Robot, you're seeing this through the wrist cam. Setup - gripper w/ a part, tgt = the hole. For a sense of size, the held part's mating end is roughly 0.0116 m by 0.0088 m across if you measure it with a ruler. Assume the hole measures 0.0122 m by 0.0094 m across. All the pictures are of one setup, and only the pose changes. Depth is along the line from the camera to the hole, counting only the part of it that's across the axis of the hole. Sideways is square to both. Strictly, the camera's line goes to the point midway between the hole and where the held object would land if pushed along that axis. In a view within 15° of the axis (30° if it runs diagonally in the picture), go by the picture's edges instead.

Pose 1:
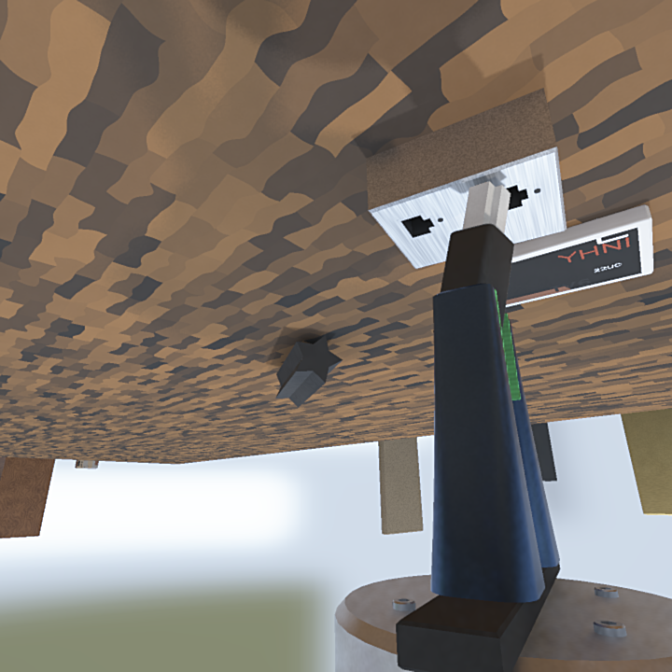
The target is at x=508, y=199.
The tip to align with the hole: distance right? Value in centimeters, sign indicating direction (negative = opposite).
0.51
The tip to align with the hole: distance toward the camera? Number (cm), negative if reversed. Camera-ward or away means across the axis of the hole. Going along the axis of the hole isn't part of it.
-0.90
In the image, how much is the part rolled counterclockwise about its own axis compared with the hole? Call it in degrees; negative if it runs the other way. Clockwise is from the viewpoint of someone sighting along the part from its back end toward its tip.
18
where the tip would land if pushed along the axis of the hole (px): x=488, y=186

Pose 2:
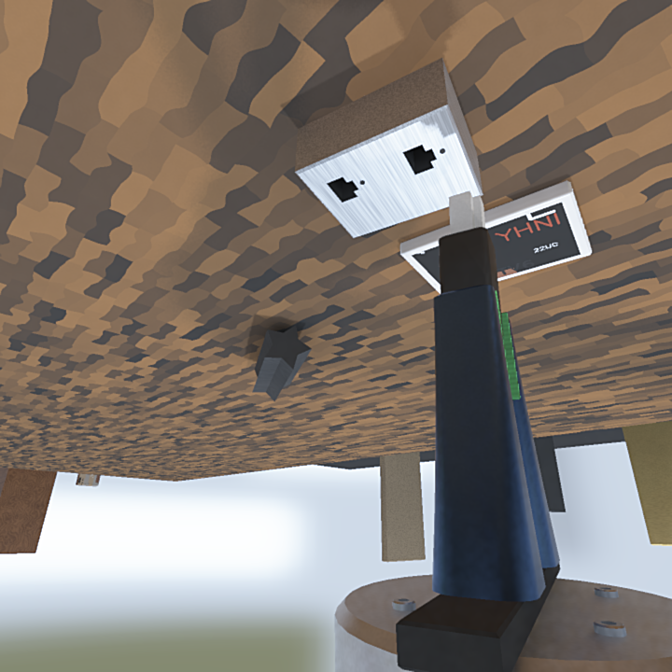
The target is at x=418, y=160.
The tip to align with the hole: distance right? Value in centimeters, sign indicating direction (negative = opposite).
-1.32
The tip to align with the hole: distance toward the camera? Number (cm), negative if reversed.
-0.13
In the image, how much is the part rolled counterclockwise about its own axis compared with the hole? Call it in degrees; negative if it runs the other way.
-1
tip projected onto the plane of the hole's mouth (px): x=457, y=149

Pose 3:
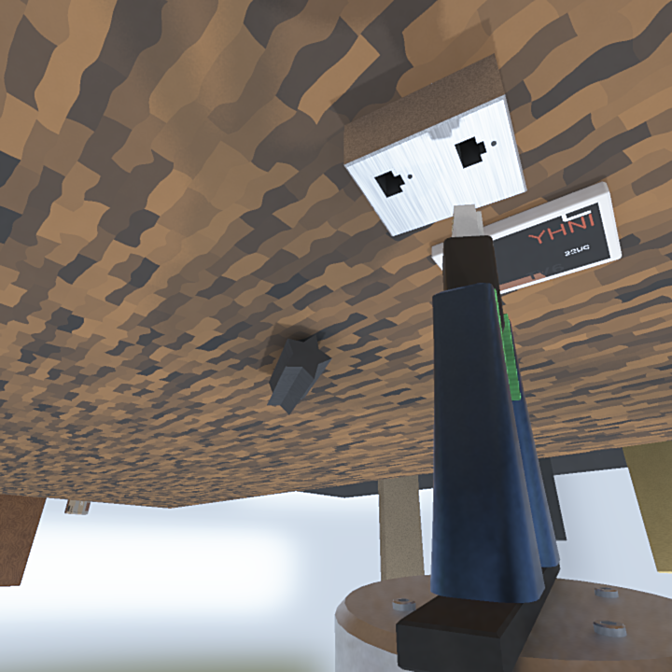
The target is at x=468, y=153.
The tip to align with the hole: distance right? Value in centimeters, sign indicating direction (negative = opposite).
0.53
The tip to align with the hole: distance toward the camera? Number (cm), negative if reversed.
0.05
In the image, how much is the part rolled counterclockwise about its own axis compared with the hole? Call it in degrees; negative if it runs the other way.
-20
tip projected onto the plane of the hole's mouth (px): x=453, y=158

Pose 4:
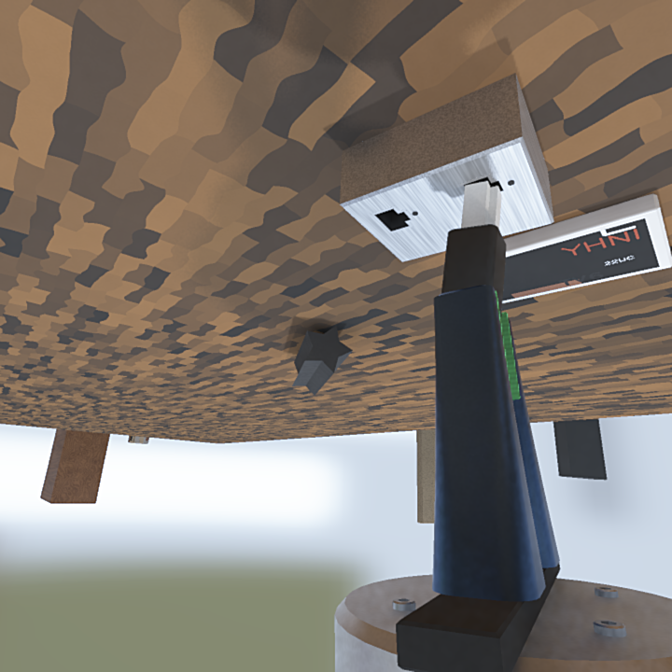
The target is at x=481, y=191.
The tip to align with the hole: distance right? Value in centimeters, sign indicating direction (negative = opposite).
0.01
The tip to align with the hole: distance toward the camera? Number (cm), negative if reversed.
0.00
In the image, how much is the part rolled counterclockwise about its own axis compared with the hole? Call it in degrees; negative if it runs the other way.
-3
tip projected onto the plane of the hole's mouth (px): x=481, y=191

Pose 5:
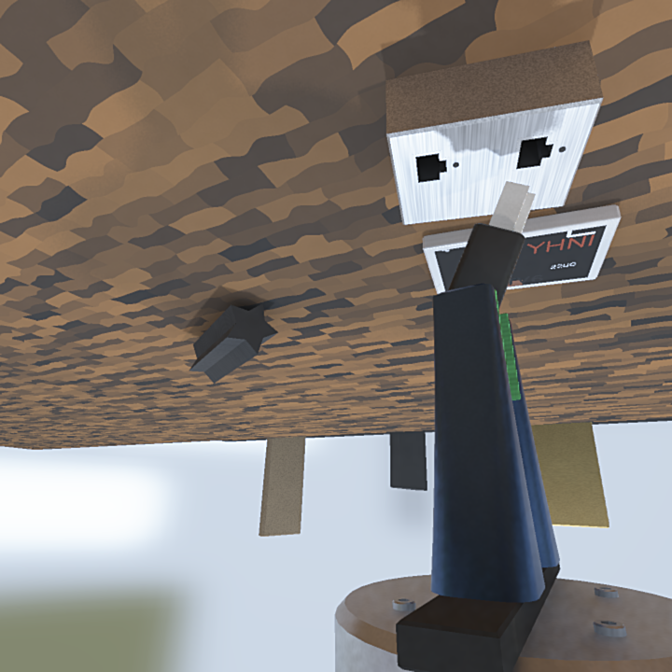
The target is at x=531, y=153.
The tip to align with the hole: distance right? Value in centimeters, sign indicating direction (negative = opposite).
0.58
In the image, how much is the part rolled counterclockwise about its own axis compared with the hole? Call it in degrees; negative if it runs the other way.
-1
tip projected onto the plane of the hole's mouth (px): x=510, y=157

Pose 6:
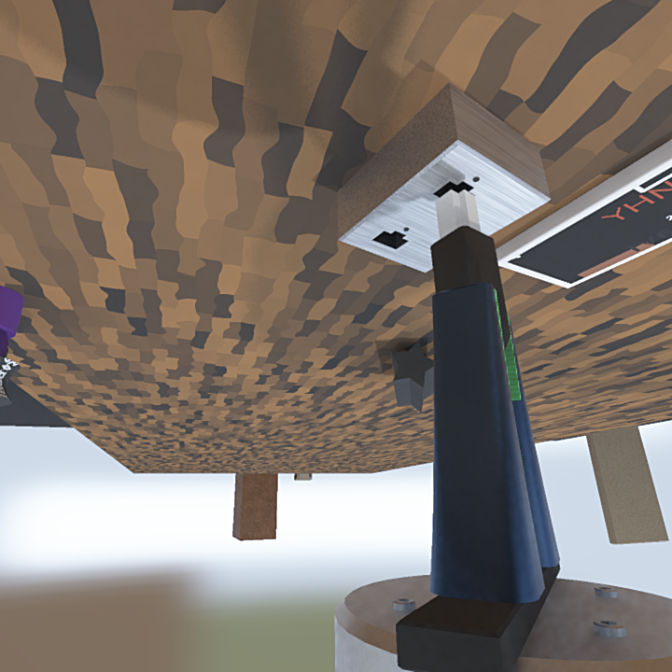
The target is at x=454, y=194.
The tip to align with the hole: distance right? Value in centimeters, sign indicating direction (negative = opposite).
-0.01
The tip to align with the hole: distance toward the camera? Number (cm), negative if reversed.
-0.02
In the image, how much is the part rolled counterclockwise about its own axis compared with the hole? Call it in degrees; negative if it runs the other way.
0
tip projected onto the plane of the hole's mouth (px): x=454, y=194

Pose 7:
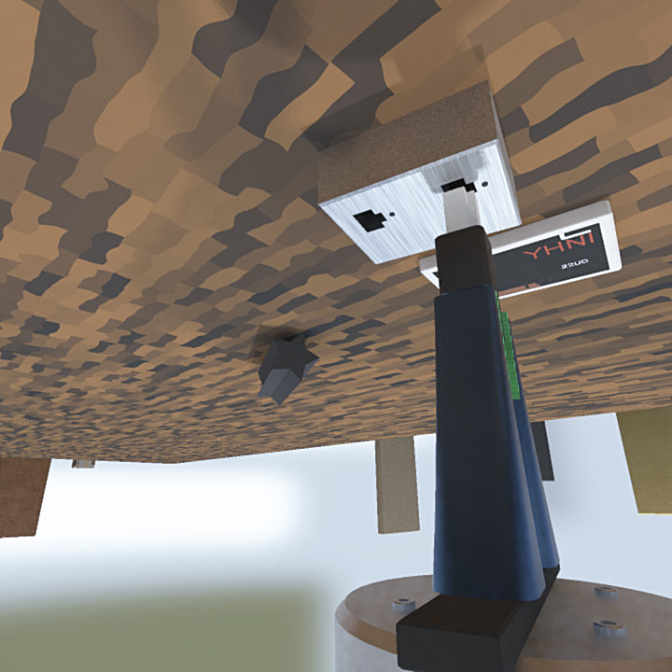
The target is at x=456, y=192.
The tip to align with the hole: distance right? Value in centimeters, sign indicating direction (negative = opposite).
0.00
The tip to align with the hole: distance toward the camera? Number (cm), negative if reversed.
0.00
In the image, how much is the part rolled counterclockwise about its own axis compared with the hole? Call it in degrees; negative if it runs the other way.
0
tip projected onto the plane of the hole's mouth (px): x=456, y=192

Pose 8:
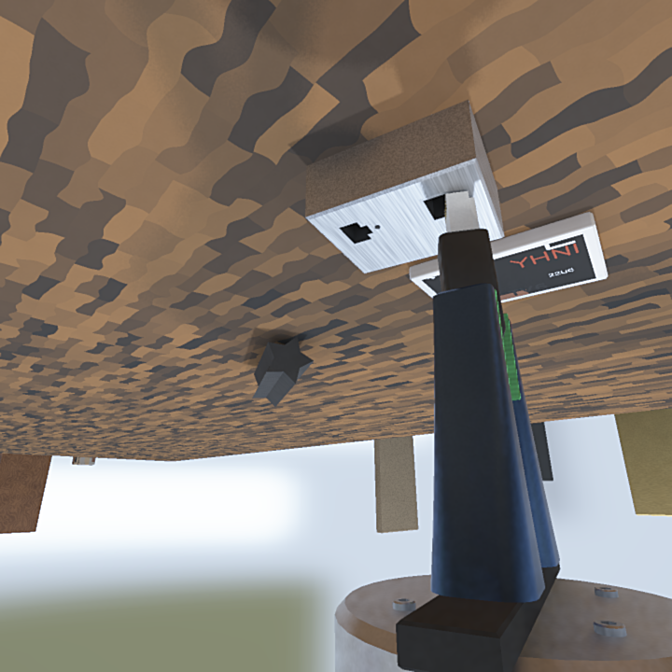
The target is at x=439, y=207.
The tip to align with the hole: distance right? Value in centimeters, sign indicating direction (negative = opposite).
-0.51
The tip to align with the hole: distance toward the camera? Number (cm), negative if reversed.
-0.16
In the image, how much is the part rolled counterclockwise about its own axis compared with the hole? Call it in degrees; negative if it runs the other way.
-18
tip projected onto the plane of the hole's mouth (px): x=455, y=201
